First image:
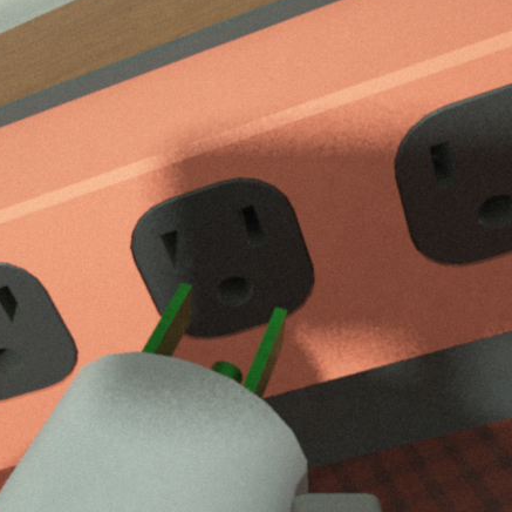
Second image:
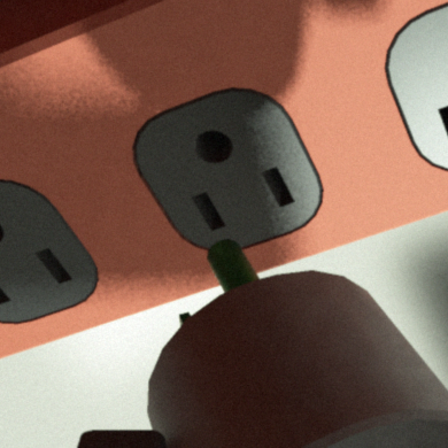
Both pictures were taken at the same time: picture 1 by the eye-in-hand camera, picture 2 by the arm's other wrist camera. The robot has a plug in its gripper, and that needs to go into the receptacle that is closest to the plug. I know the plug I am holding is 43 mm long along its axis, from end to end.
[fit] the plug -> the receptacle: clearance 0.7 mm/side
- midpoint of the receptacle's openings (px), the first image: (223, 264)
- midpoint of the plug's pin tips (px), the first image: (230, 340)
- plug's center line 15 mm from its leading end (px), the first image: (192, 421)
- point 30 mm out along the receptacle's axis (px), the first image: (241, 391)
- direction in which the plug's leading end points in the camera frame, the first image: [0.40, -0.55, 0.74]
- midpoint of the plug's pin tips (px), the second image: (226, 287)
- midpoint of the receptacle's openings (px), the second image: (229, 175)
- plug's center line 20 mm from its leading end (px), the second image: (276, 379)
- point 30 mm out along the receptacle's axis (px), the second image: (211, 301)
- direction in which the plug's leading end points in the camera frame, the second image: [-0.40, -0.42, 0.82]
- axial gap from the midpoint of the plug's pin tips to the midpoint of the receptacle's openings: 23.6 mm
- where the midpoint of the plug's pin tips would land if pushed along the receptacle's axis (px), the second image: (238, 192)
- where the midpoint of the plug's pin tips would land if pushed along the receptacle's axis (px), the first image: (217, 247)
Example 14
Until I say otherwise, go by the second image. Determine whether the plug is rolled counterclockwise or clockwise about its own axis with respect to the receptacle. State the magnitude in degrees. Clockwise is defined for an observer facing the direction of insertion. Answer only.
22° clockwise
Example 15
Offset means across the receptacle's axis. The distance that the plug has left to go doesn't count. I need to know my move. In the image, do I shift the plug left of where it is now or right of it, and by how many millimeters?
Left of it, 1.8 mm
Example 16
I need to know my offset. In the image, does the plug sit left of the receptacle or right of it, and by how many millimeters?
Right of it, 1.8 mm
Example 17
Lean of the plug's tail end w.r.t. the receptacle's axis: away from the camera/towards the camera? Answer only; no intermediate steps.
towards
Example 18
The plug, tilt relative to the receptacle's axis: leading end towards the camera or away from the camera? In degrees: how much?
9° away
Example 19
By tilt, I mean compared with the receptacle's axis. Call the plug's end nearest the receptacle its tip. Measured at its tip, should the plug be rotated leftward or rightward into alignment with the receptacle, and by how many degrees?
Rightward, 21°
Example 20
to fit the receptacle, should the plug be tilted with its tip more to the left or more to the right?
right
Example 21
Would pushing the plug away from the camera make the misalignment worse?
Yes
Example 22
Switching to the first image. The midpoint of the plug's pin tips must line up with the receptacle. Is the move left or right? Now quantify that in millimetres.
0.6 mm right
